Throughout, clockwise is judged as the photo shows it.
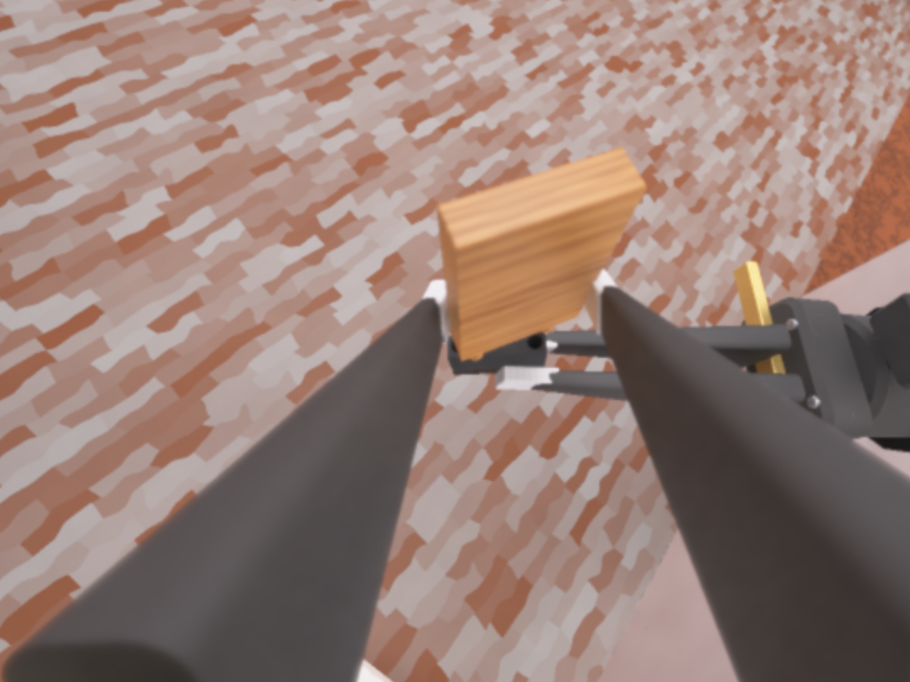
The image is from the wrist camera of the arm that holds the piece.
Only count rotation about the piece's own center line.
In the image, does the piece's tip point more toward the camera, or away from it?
Away

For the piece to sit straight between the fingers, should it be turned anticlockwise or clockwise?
Clockwise

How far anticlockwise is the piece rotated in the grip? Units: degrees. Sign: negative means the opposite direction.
20
